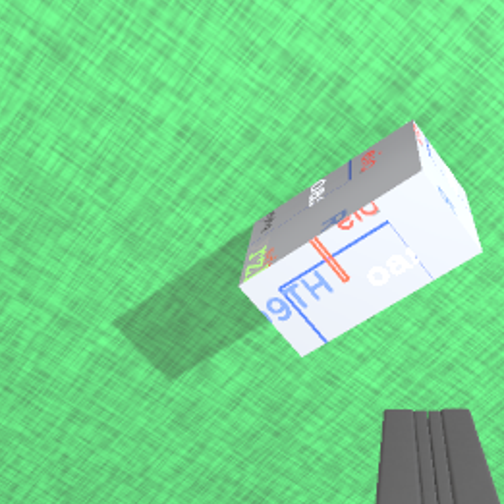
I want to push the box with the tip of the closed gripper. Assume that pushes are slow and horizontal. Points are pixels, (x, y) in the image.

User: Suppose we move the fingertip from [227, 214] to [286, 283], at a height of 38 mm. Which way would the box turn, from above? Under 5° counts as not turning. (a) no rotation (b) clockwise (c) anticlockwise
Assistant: c
